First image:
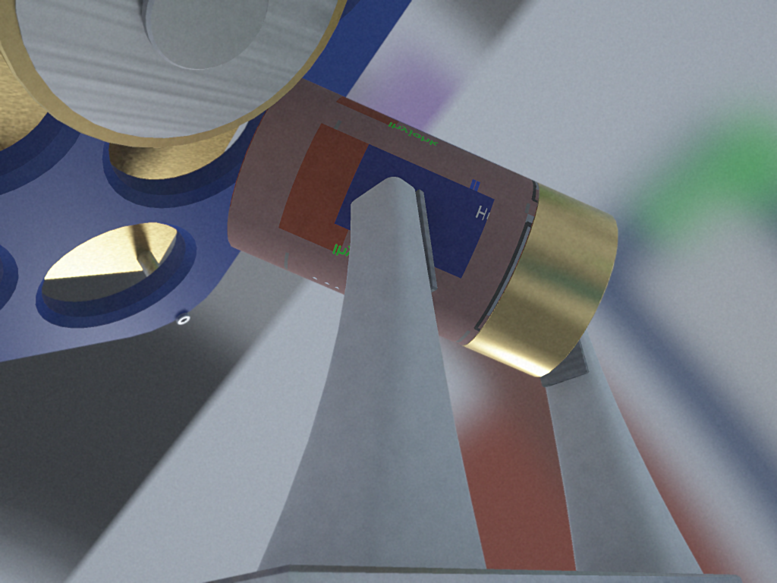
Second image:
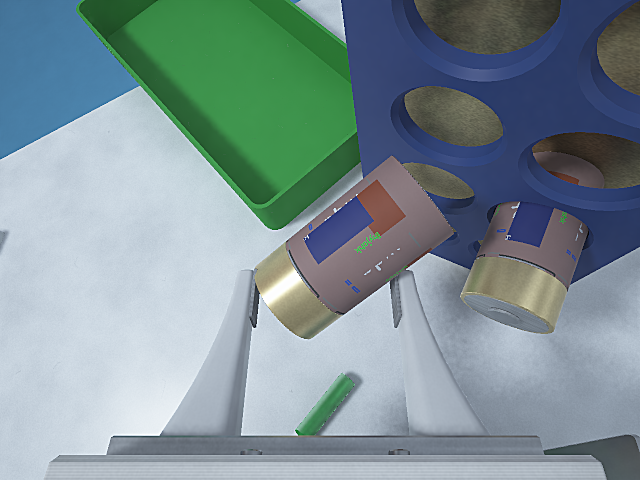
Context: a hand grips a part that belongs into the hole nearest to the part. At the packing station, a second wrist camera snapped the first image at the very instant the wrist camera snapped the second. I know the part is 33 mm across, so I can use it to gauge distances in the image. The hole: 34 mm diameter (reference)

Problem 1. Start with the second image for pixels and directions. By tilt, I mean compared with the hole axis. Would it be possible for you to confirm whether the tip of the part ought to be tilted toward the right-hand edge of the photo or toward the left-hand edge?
It ought to be tilted toward the left-hand edge.

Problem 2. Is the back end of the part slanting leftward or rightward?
It slants leftward.

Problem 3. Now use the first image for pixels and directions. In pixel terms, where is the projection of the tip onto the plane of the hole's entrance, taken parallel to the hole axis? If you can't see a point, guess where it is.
[218, 98]

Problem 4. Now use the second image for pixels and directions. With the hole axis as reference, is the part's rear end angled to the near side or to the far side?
Far side

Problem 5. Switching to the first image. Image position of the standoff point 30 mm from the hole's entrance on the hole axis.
[275, 250]

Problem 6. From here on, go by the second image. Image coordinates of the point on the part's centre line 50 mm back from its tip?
[308, 282]

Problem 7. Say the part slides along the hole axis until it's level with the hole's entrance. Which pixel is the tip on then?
[443, 149]

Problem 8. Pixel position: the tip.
[423, 193]

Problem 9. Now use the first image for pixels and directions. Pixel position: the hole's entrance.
[198, 141]

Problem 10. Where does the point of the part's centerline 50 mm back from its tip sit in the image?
[515, 272]

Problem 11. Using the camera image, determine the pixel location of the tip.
[267, 164]

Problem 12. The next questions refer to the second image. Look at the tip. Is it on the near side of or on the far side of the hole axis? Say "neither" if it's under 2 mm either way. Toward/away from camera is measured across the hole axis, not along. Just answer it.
Far side

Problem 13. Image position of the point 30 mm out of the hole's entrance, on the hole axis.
[408, 210]

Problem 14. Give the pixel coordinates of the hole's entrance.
[445, 130]

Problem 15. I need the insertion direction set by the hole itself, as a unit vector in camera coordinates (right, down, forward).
[0.45, -0.86, 0.23]

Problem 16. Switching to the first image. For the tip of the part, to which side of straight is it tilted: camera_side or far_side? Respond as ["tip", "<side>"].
["tip", "camera_side"]

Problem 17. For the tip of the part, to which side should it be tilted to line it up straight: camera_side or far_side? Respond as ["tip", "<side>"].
["tip", "far_side"]
